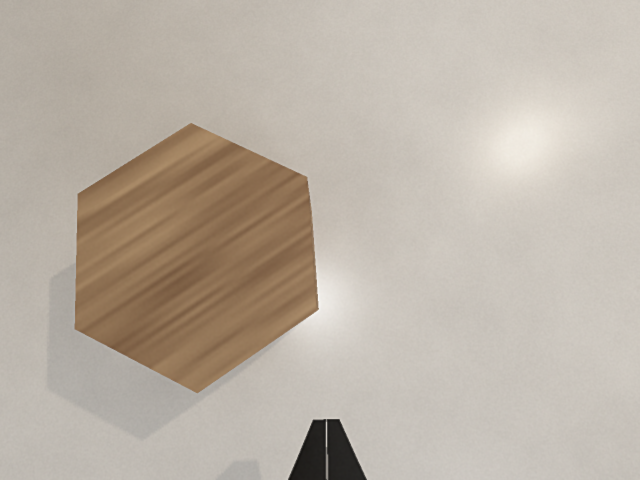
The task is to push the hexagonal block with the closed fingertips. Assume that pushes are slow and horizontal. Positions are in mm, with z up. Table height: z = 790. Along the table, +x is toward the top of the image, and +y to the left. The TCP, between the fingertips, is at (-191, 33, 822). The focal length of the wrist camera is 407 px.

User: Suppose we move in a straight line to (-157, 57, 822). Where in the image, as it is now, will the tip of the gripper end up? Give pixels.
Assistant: (227, 293)

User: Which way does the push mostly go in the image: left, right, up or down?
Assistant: up

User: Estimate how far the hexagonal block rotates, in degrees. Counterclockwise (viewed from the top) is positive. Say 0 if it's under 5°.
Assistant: 0

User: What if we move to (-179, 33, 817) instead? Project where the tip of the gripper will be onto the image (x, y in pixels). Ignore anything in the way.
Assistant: (326, 389)
